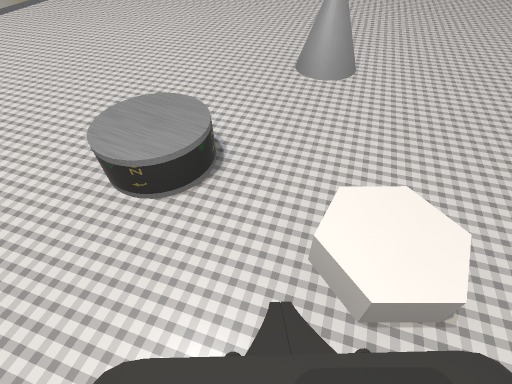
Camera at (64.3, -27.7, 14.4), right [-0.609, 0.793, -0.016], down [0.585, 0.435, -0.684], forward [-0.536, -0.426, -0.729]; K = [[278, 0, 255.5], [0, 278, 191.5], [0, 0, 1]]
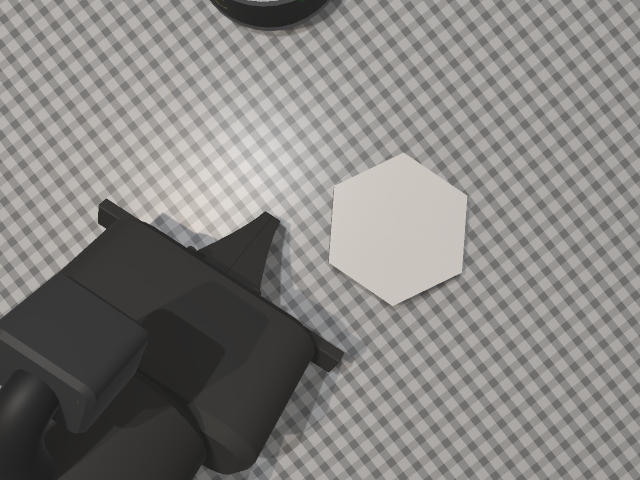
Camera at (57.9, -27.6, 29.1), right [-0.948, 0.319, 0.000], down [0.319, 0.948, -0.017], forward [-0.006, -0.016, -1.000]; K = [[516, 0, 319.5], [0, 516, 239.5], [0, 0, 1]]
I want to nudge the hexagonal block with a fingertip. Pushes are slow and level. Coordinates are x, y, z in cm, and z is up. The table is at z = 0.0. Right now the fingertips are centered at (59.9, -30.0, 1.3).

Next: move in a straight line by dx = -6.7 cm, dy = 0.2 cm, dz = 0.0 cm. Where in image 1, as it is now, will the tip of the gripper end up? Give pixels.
(346, 219)

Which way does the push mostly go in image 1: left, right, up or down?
up

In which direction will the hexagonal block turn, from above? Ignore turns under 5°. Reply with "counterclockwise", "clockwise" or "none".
clockwise
